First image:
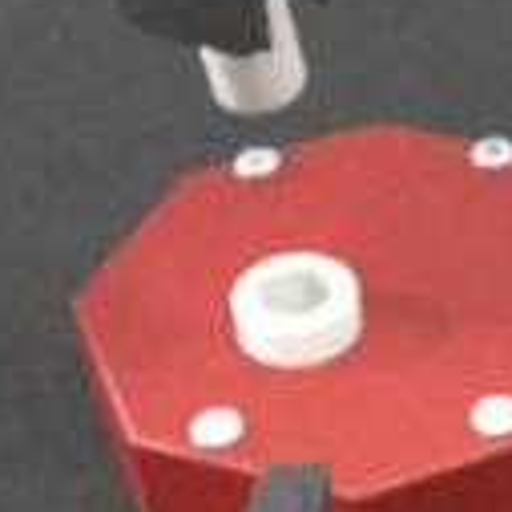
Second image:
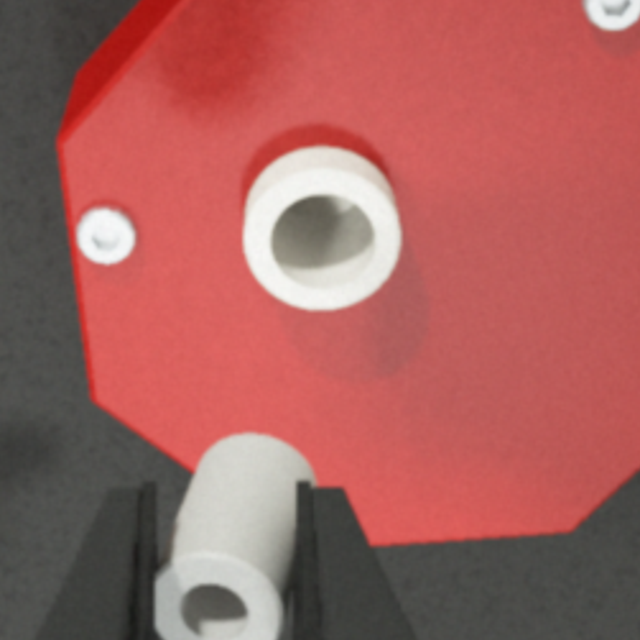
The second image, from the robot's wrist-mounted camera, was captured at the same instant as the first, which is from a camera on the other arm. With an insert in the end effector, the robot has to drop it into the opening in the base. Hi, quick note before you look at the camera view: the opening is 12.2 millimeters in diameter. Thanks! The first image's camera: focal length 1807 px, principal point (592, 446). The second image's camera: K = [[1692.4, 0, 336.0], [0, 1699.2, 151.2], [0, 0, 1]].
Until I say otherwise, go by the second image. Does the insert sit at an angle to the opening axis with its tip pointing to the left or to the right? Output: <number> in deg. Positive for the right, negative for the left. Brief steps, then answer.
Tip at (256, 487)
10 mm back along its center line: (234, 553)
If it were straight, that would be at (255, 554)
The difference has a component of 21.6 px to the left
At about 11.5 px/mm, that's 21.6 / 11.5 = 1.9 mm
Its rear end leans asin(1.9 / 10) = 11° that way, so its tip points to the right
Answer: 11

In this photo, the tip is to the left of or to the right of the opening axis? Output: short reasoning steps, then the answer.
Tip at (256, 487), opening at (322, 241)
Gap along the axis ≈ 40.6 mm
Pushed straight in, it lands at (259, 282)
Its miss has a component of 64.0 px to the left
Scale that way ≈ 8.78 px/mm
Offset = 64.0 / 8.78 = 7.3 mm
Answer: Left

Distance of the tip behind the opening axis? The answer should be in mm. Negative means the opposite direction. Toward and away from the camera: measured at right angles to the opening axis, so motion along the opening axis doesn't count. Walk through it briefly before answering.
The second image: tip at (256, 487), opening at (322, 241)
The first image: tip at (260, 81), opening at (294, 291)
Let g be the gap along the axis, d the offset away from the second image's camera, and s the offset to the right in the second image
s ≈ -7.3 mm
In the second image it looks 22.2 mm out along the axis: 0.44 g + 0.9 d + 0.04 s = 22.2
In the first image it looks 26.8 mm out along the axis: 0.79 g - 0.35 d + 0.5 s = 26.8
Solving: g = 40.8 mm, d = 5.1 mm
Answer: 5.1
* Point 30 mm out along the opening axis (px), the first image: (266, 115)
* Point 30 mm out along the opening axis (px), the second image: (331, 379)
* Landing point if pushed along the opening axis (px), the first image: (300, 329)

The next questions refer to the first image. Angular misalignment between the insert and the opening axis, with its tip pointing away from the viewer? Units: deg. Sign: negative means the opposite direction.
9

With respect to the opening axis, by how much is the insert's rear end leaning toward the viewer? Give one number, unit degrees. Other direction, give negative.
9
